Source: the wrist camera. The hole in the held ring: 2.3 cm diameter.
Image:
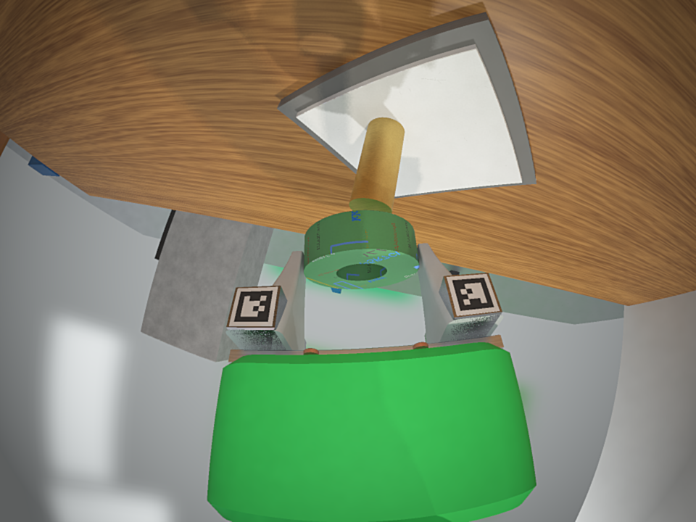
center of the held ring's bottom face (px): (359, 238)
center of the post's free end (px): (370, 208)
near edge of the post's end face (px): (372, 199)
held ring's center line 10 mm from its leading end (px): (360, 258)
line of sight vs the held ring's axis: 64°
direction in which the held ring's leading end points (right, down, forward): [-0.04, -0.93, 0.37]
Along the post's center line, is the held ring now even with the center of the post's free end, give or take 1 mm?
no
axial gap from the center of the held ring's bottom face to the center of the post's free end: 17 mm
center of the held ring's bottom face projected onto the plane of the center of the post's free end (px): (366, 206)
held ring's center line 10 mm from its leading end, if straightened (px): (355, 258)
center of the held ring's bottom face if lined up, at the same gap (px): (363, 241)
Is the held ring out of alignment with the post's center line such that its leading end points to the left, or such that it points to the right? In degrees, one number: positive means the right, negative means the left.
-14
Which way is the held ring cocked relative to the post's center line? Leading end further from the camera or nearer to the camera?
further
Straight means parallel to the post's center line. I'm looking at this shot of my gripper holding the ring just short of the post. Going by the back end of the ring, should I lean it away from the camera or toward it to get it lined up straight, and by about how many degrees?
Away from the camera, 8°
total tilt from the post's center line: 16°
